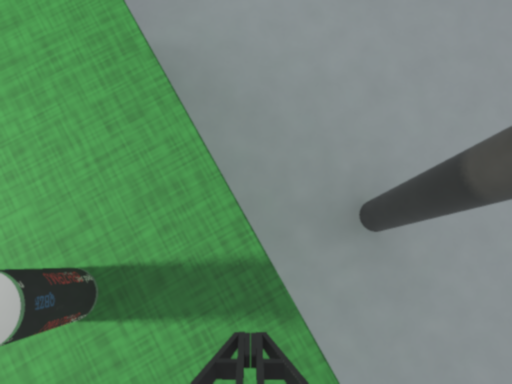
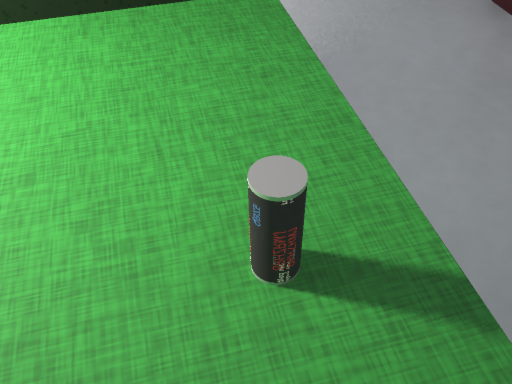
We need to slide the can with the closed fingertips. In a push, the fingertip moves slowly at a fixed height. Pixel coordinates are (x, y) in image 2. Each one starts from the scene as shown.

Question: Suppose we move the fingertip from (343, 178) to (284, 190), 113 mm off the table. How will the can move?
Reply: It starts to tip over.

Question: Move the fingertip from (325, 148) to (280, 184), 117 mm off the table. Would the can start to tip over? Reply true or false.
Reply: true
